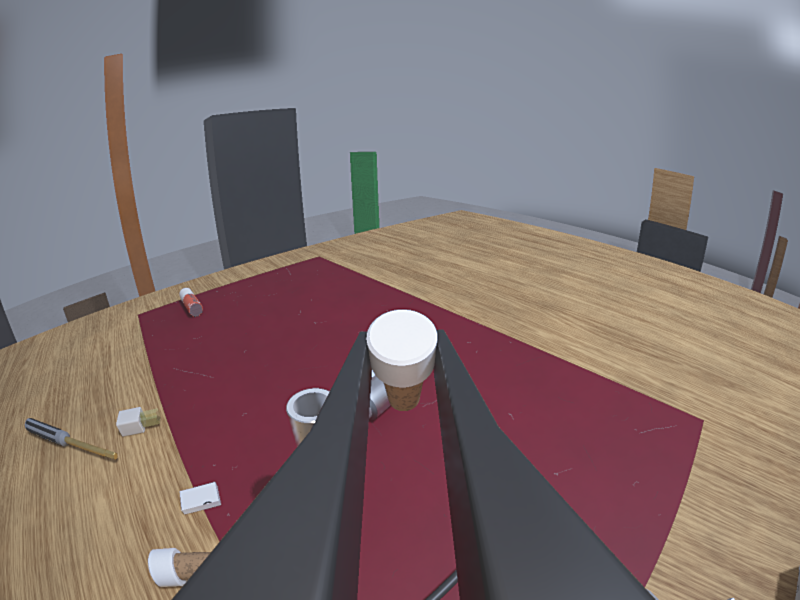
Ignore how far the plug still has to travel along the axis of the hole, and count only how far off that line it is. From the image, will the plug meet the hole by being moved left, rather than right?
Yes
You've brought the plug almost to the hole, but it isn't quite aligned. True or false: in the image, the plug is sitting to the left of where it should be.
False
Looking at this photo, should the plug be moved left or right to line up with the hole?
It should be moved left.
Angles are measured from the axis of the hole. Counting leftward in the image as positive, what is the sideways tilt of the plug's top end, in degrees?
4°
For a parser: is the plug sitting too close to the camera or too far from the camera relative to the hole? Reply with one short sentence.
It is too close to the camera.
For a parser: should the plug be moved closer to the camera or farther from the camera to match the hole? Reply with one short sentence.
It should be moved farther from the camera.
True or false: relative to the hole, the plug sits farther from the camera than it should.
False
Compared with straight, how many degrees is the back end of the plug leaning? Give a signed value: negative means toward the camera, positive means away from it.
-21°
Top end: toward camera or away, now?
toward
